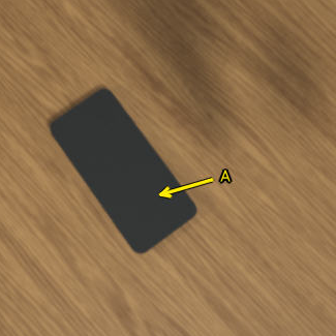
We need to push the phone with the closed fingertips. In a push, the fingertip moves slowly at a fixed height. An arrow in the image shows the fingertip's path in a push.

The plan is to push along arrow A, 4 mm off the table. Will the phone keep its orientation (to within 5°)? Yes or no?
No
